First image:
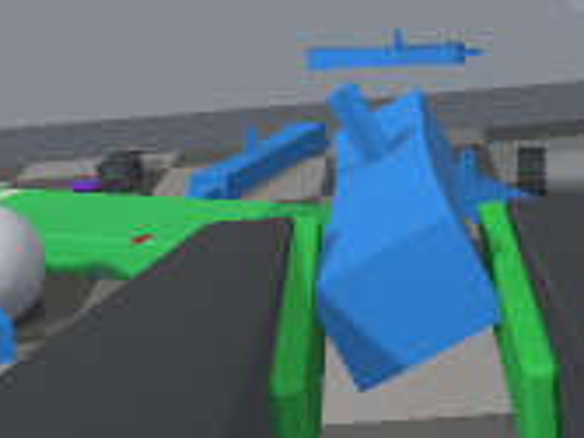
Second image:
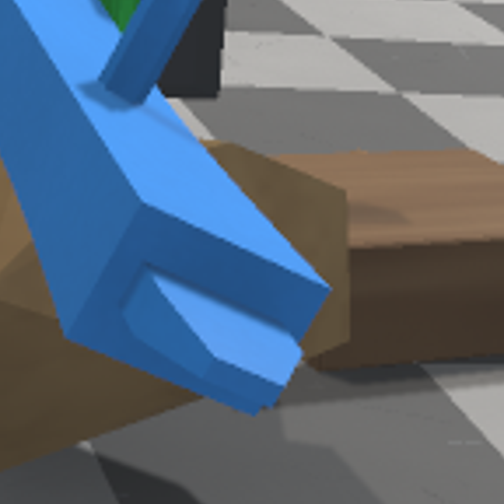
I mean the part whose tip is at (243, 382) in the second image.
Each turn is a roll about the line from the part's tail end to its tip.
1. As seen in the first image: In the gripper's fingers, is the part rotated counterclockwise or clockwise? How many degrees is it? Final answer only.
counterclockwise, 24 deg
